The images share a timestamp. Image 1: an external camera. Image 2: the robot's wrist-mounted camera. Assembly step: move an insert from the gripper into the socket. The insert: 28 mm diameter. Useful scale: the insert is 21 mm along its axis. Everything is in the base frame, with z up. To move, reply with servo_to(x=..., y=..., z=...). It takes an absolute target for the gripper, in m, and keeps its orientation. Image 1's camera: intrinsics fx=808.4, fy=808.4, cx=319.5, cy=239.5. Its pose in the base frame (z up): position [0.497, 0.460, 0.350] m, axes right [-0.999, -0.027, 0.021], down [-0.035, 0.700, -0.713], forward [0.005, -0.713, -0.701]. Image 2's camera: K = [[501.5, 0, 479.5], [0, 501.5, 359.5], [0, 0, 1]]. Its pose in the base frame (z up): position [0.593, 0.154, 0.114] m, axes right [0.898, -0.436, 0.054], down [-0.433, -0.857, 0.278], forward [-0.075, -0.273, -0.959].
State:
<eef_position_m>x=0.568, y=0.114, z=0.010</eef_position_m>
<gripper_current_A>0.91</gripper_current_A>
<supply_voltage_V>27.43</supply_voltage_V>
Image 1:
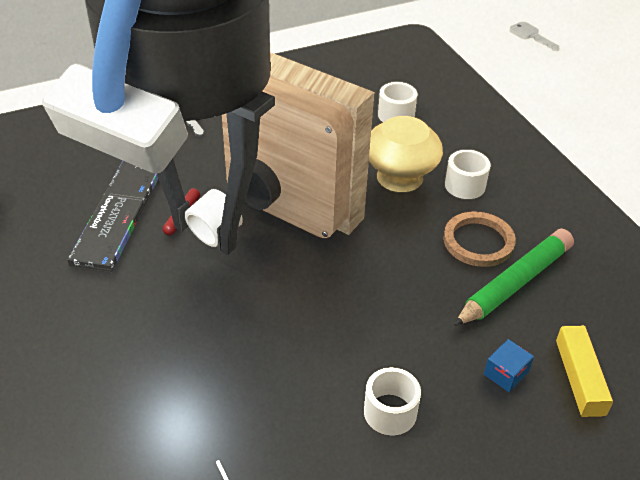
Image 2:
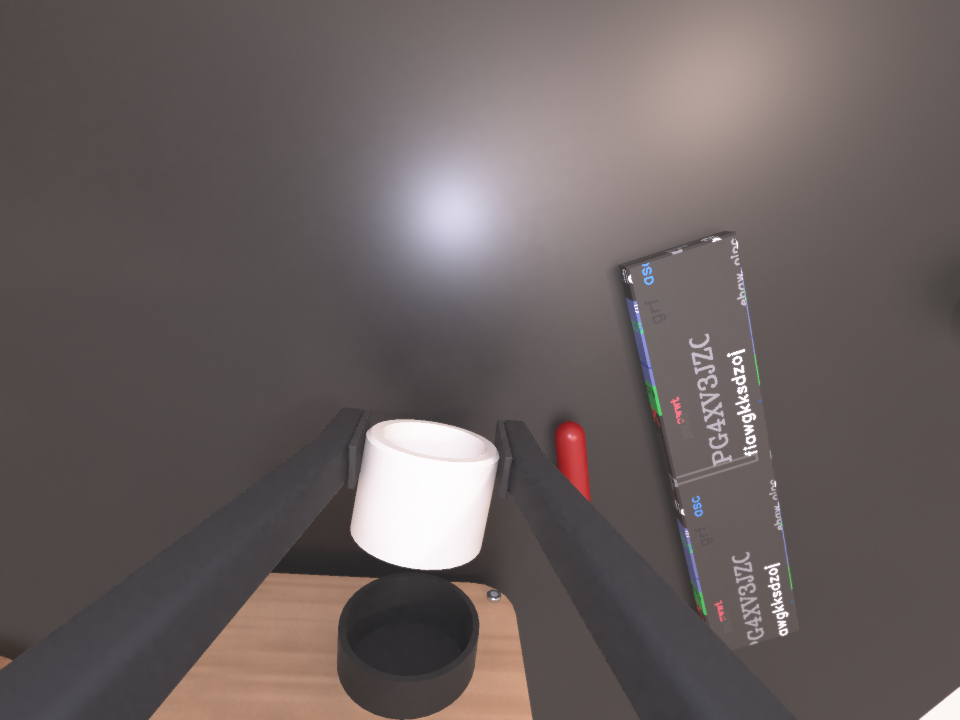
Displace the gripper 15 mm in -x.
servo_to(x=0.553, y=0.114, z=0.010)
